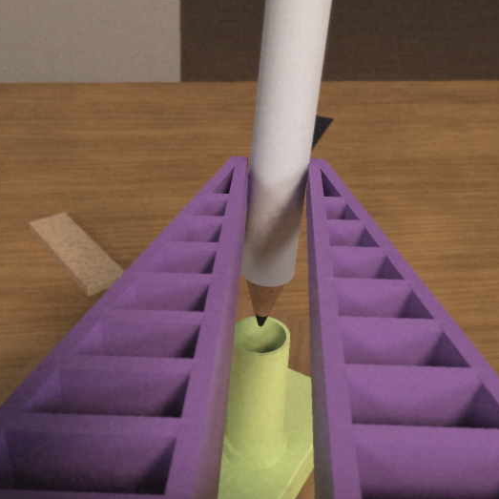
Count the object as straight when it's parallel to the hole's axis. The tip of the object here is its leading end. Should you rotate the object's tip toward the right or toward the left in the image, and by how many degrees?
Toward the right, 2.8°
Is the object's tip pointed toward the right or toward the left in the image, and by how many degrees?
Toward the left, 2.8°
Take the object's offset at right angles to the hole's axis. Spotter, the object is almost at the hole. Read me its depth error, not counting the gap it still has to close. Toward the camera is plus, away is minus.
+7.6 mm
